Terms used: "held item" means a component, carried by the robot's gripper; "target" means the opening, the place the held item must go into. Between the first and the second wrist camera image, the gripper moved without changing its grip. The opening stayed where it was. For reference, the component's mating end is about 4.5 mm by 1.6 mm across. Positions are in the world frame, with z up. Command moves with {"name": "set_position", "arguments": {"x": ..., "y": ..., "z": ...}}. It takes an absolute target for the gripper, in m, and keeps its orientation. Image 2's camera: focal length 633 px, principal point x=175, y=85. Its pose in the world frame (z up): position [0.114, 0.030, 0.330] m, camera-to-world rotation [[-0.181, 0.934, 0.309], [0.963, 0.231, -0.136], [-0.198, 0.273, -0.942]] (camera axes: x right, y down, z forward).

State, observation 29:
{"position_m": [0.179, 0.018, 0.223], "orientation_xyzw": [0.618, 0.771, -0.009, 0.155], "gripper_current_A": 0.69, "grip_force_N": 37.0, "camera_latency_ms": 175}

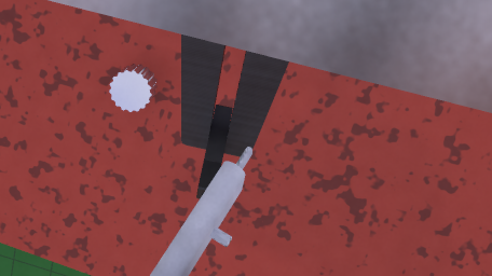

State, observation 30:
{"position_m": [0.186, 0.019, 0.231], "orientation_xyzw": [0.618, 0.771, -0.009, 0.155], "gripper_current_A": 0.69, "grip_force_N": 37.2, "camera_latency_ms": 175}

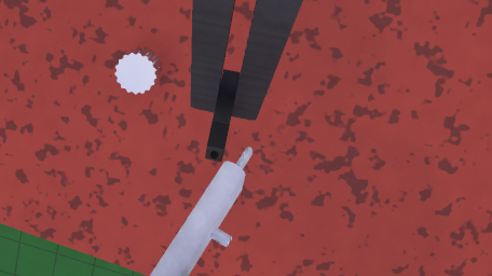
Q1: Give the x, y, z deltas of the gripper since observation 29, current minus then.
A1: [0.007, 0.001, 0.008]
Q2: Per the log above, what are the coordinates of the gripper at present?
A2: [0.186, 0.019, 0.231]
